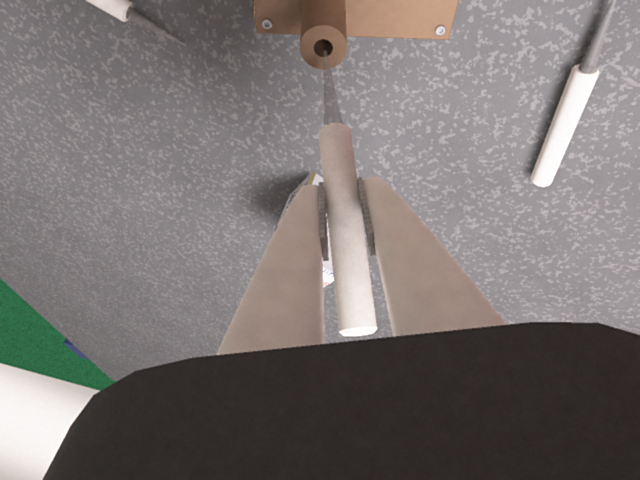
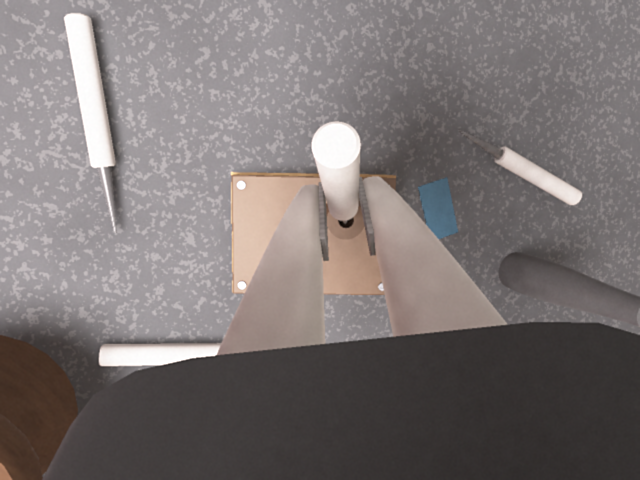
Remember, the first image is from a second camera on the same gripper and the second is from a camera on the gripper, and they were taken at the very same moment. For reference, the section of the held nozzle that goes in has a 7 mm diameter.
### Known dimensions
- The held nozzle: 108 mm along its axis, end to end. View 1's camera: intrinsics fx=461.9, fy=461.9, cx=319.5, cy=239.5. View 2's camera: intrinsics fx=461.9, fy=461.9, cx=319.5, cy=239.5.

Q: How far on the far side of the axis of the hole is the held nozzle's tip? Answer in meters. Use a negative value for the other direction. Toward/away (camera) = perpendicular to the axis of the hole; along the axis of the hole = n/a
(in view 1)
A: -0.0004
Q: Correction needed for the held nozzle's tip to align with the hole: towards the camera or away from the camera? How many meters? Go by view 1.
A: away, 0.0004 m
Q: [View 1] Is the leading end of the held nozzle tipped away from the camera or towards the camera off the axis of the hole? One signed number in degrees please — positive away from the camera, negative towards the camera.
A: -17
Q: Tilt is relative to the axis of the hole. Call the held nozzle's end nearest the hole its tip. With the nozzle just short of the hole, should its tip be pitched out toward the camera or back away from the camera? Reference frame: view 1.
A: Back away from the camera
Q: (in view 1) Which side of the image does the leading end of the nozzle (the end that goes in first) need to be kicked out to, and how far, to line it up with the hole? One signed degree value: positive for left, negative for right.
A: -6°
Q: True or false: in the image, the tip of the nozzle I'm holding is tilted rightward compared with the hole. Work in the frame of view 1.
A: False
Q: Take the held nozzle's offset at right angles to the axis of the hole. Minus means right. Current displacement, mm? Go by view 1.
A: -0.7 mm
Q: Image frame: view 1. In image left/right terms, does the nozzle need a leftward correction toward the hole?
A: Yes
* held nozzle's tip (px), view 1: [325, 51]
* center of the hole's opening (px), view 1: [323, 48]
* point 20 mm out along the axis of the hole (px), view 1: [322, 78]
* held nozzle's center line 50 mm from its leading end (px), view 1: [338, 167]
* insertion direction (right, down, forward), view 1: [0.01, -0.80, 0.60]
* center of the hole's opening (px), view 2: [346, 220]
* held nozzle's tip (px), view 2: [345, 222]
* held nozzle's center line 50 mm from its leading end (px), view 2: [342, 197]
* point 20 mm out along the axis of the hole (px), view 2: [350, 226]
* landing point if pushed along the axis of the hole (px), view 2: [344, 221]
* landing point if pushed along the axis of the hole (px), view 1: [325, 47]
